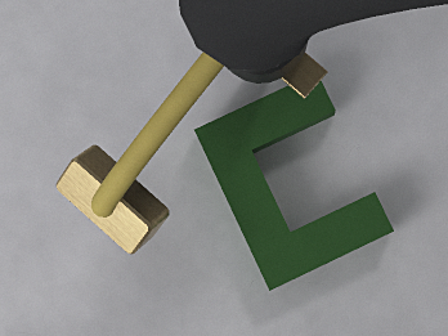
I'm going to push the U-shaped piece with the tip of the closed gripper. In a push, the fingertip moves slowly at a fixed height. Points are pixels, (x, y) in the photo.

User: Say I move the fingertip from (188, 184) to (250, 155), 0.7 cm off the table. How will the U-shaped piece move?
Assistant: It slides, and turns clockwise by about 20° (seen from above).
